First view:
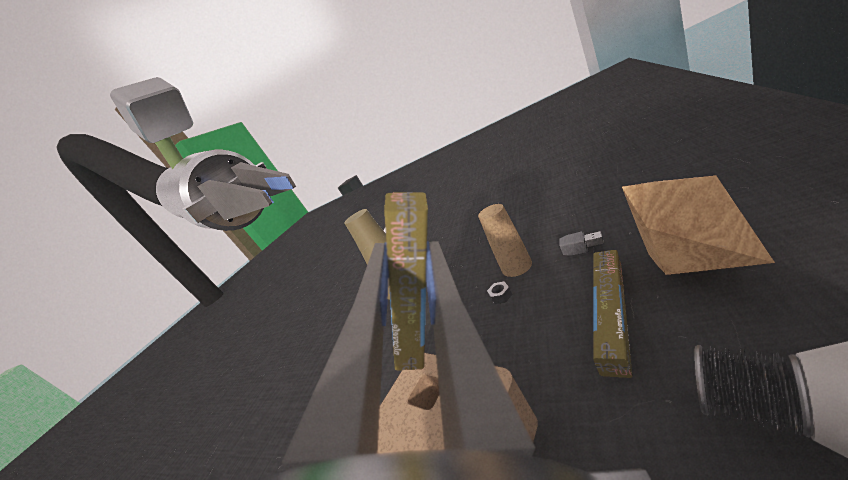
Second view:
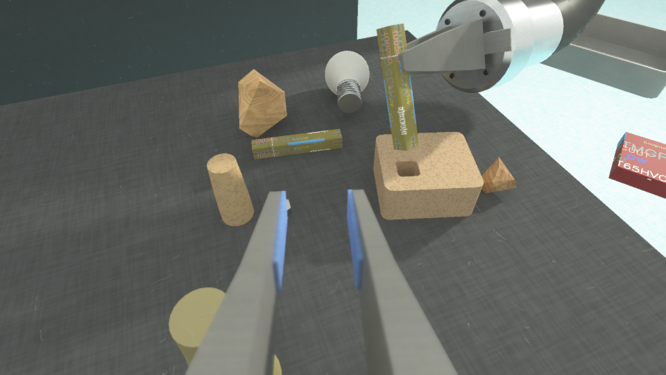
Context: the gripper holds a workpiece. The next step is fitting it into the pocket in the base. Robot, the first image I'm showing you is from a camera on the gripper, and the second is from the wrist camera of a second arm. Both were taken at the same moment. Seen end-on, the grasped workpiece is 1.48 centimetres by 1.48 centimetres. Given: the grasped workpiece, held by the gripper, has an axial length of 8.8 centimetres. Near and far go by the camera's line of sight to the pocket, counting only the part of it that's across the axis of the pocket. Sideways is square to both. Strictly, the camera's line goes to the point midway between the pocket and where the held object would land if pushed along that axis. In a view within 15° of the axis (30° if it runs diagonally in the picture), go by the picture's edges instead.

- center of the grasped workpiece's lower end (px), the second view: (406, 147)
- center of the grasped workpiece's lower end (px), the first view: (409, 357)
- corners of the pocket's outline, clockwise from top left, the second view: (395, 161), (416, 160), (420, 175), (398, 176)
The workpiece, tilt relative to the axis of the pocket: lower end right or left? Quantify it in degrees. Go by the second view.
right, 17°
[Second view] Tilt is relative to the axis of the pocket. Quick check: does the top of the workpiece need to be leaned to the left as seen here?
No.
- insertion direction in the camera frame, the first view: [0.47, 0.79, 0.38]
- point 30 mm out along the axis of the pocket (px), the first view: (397, 353)
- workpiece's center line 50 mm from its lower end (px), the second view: (397, 81)
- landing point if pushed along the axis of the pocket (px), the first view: (429, 384)
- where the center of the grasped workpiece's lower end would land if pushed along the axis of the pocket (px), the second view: (402, 168)
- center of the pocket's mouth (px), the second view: (407, 168)
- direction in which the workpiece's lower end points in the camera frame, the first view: [-0.01, 0.83, 0.55]
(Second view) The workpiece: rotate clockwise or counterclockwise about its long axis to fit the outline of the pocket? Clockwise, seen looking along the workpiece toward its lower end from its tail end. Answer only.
clockwise
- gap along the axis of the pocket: 22.5 mm
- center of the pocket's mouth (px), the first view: (425, 390)
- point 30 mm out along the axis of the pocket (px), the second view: (412, 139)
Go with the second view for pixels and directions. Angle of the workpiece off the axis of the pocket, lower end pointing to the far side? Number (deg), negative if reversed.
-25
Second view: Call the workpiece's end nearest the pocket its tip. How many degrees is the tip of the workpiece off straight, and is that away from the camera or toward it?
25°, toward the camera
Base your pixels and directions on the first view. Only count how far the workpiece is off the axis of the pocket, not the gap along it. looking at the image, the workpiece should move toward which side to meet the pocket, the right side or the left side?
the left side
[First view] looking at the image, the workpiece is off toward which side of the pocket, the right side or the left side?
the right side
